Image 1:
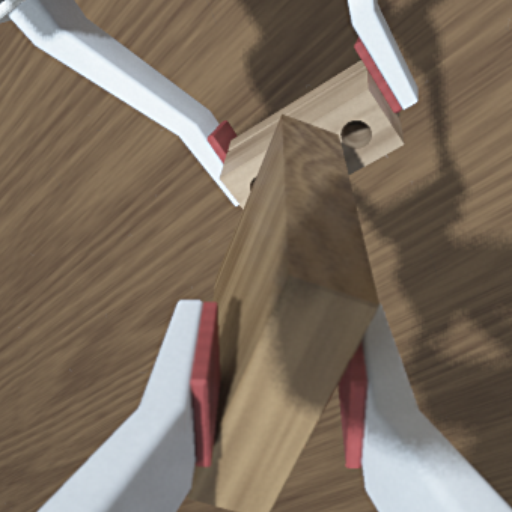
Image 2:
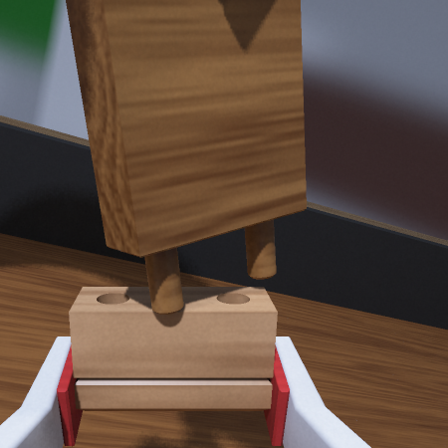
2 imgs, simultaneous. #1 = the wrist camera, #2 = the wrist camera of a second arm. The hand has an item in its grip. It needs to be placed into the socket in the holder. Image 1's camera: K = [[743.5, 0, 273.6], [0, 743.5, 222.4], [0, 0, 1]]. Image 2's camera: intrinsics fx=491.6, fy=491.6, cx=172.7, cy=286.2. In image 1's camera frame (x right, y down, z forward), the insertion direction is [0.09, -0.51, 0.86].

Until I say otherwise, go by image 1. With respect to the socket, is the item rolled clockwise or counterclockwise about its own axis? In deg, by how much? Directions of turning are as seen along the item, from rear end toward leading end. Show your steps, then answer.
Across its leading end, its midline runs from (262, 179) to (286, 187)
Matched to the socket, that would run from (266, 173) to (281, 193)
So it's rolled about 34° counterclockwise
Answer: counterclockwise, 34 degrees

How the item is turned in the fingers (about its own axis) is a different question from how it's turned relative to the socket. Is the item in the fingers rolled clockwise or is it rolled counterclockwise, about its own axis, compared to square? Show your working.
Across its leading end, its midline runs from (262, 179) to (286, 187)
Square in the fingers, that would run from (261, 183) to (287, 183)
So it's rolled about 21° clockwise
Answer: clockwise

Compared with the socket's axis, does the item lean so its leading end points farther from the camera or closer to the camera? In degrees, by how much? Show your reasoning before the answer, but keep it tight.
If it were straight, the item would be seen about 28° from end-on
It's seen about 23° from end-on
Its rear end leans 28 - 23 = 5° closer to the camera, so its leading end points farther from the camera
Answer: farther, 5 degrees

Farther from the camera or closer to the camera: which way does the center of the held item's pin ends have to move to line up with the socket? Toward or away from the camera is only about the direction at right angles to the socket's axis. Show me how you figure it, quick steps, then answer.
Image 1: leading end at (274, 183), socket at (309, 161)
Image 2: leading end at (218, 291), socket at (173, 298)
Let g be the gap along the axis, d the offset away from image 1's camera, and s the offset to the right in image 1
s ≈ -7.4 mm
In image 1 it looks 5.9 mm out along the axis: 0.44 g + 0.9 d + 0.04 s = 5.9
In image 2 it looks 1.5 mm out along the axis: 0.94 g + 0.25 d + 0.23 s = 1.5
Solving: g = 1.8 mm, d = 6.0 mm
Answer: closer

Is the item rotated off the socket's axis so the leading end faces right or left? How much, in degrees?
left, 5 degrees

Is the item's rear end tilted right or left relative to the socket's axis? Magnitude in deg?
right, 5 degrees

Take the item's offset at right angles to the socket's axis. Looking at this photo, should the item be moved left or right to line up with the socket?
It should be moved right.
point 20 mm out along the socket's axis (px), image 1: (304, 203)
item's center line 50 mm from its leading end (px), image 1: (275, 295)
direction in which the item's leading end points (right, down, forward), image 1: [0.00, -0.45, 0.90]
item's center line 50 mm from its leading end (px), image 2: (193, 32)
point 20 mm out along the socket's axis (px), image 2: (173, 205)
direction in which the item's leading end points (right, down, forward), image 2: [0.12, 0.94, 0.32]
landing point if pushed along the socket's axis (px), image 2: (217, 299)
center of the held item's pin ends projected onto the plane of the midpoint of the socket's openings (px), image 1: (274, 180)

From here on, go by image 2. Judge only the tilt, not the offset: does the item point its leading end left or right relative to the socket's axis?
right

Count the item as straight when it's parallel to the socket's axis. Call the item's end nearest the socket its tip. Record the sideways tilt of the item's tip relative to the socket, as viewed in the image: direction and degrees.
Right, 7°
